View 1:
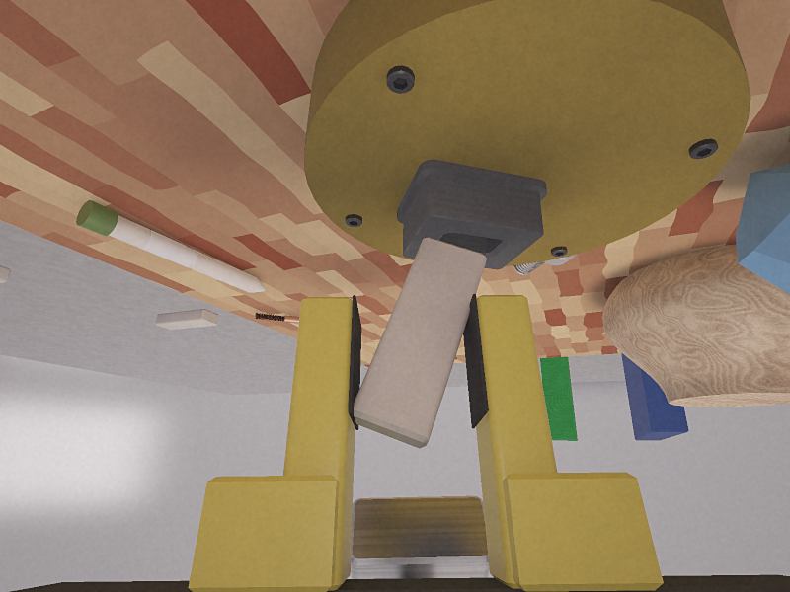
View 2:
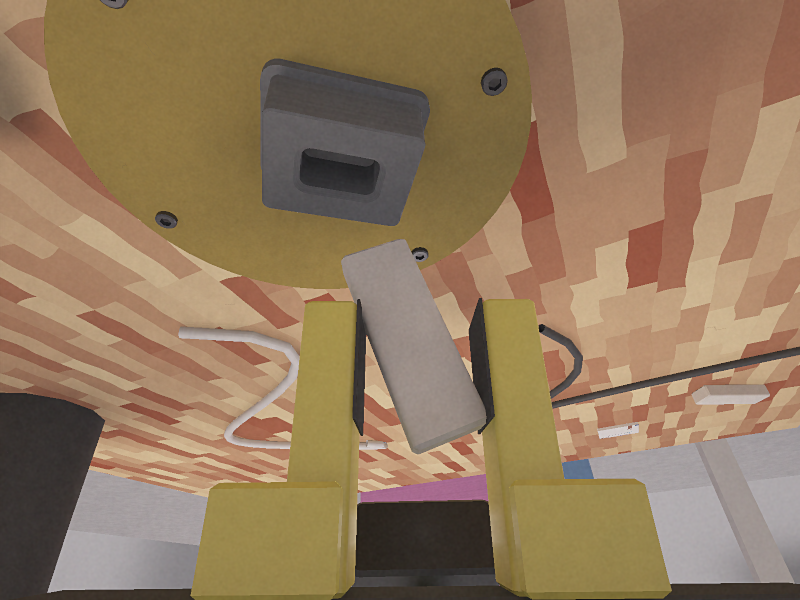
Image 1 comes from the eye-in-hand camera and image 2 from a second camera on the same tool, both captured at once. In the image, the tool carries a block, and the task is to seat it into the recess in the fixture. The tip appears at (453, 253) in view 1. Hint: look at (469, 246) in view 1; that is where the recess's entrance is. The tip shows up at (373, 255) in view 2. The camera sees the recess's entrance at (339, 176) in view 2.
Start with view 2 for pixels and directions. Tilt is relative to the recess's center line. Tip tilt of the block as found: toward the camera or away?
As found, the tip is tilted 7° toward the camera.

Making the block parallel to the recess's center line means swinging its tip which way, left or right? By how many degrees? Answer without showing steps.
20 deg right

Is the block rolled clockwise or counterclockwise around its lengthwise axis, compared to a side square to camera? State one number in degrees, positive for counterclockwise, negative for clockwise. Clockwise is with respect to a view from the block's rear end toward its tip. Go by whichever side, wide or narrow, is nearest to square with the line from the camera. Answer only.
-10

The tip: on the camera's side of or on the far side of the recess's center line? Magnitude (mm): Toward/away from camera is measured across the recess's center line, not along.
15 mm to the far side

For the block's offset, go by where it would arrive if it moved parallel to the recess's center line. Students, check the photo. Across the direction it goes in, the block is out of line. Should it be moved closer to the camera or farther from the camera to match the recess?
Closer

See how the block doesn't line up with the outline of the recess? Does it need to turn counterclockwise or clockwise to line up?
clockwise

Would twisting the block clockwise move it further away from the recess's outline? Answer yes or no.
No

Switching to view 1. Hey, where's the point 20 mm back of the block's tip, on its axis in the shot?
(428, 322)

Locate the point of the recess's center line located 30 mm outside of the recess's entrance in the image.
(473, 349)

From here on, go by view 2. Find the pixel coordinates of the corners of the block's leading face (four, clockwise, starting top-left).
(343, 256), (400, 238), (400, 254), (346, 271)

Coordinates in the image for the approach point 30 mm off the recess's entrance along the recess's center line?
(333, 283)

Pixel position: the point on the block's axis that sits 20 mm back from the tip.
(404, 327)

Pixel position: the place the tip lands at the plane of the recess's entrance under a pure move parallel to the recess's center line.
(372, 225)

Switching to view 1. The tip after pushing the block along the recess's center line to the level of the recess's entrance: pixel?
(452, 218)

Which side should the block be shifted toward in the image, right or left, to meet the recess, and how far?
Right, 4 mm
